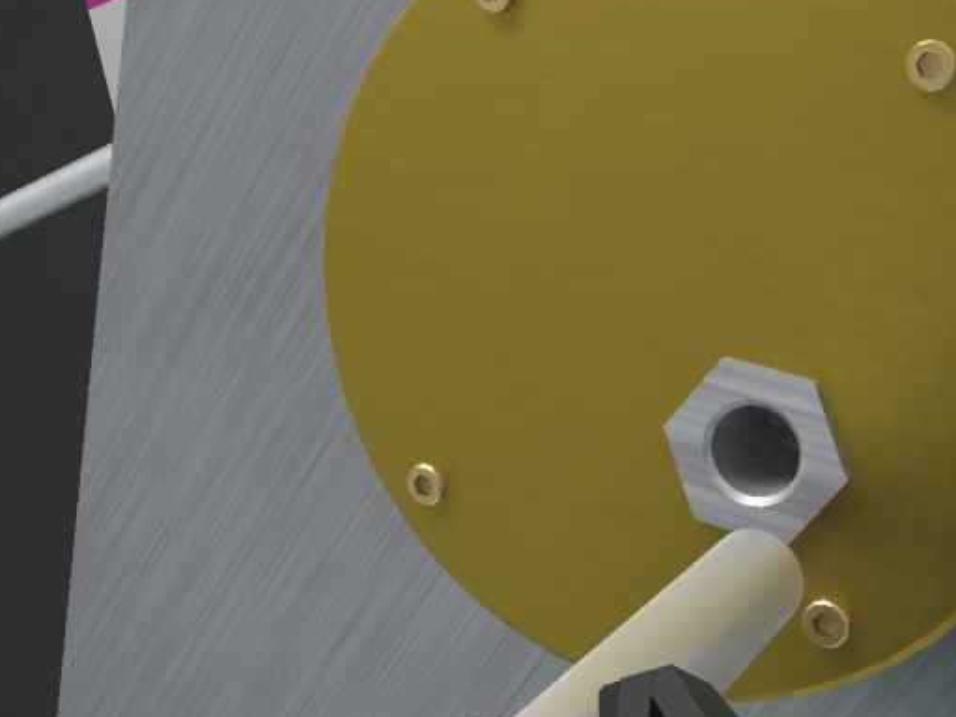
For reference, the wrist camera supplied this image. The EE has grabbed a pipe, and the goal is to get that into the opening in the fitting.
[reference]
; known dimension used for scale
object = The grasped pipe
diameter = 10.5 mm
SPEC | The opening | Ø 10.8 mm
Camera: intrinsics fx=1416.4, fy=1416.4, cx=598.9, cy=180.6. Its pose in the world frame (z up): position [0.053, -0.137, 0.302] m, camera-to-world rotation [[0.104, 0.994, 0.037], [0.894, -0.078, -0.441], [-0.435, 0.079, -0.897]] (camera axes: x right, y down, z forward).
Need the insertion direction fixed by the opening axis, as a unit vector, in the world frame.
[0.00, 0.00, -1.00]
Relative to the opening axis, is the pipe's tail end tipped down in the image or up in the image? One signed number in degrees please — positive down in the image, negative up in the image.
0
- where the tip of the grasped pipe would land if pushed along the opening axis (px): [796, 538]
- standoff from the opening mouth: 14 mm
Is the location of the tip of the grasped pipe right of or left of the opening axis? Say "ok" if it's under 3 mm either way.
right
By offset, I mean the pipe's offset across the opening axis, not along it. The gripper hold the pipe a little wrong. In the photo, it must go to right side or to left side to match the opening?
Left side
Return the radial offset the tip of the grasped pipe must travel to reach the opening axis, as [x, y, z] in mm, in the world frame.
[-9.8, -4.2, 0.0]
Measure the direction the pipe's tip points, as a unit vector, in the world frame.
[0.00, 0.00, -1.00]
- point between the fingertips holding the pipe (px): [563, 710]
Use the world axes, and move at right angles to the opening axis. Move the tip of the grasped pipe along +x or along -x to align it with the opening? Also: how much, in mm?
-x, 10 mm
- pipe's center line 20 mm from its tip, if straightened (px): [683, 648]
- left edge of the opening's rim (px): [708, 447]
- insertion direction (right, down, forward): [0.44, -0.08, 0.90]
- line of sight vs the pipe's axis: 28°
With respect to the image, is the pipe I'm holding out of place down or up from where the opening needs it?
down
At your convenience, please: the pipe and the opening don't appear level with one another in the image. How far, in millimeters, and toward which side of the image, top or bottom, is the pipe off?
Toward the bottom, 9 mm
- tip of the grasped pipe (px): [756, 577]
